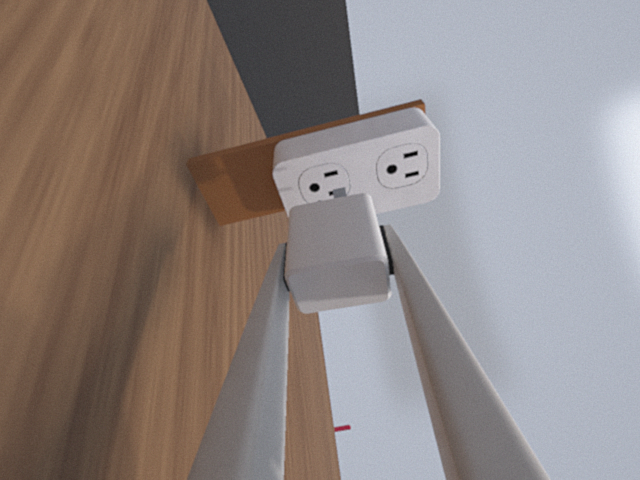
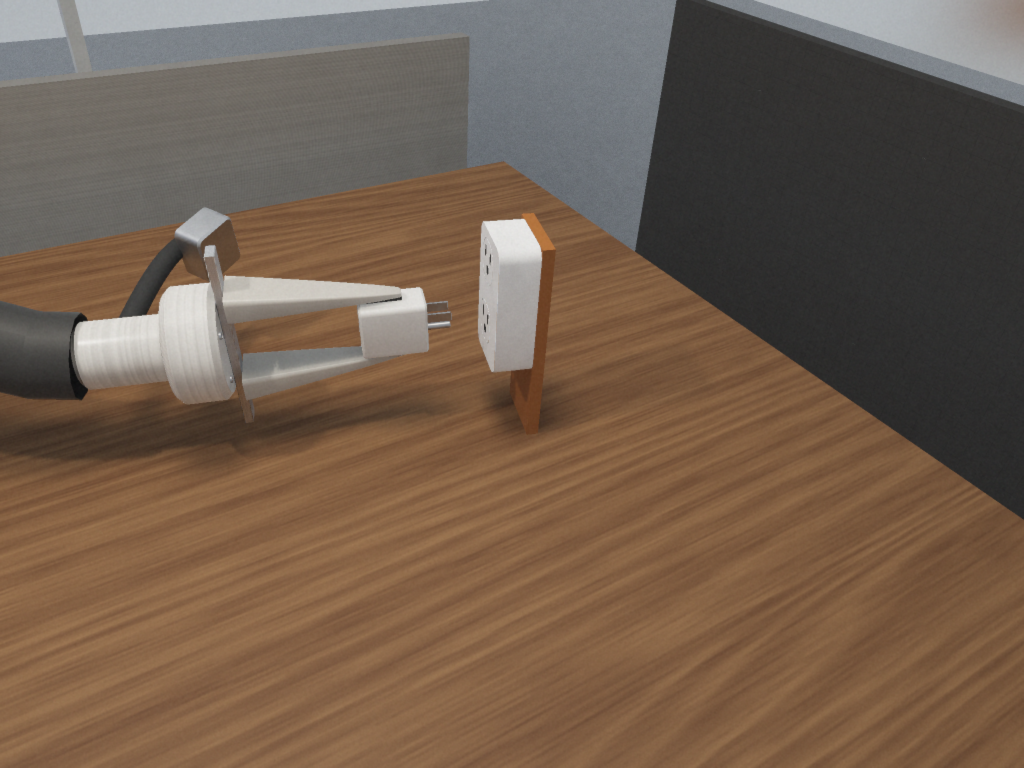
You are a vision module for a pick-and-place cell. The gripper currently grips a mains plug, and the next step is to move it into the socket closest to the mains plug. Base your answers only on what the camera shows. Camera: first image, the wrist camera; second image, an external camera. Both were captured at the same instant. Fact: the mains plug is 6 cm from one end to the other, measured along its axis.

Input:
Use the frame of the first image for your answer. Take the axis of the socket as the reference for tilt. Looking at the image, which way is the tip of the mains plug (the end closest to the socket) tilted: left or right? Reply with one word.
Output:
right
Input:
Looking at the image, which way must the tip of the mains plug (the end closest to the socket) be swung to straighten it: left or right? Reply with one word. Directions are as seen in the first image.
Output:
left
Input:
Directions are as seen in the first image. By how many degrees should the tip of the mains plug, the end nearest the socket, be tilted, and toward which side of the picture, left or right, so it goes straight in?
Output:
2° to the left
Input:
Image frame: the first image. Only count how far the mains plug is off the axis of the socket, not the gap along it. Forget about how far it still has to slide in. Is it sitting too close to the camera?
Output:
Yes
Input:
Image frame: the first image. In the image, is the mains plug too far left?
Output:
No
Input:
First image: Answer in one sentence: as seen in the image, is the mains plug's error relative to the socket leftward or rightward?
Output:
Its error is rightward.
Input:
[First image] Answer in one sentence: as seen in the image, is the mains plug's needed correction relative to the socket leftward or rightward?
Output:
Its needed correction is leftward.
